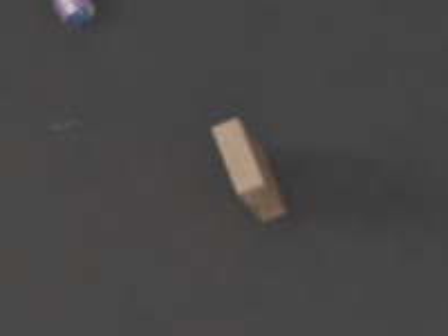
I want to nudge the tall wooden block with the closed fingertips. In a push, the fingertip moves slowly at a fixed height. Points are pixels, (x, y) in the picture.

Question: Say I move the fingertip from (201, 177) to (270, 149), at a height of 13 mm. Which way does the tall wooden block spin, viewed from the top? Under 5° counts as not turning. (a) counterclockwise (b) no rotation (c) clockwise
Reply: c
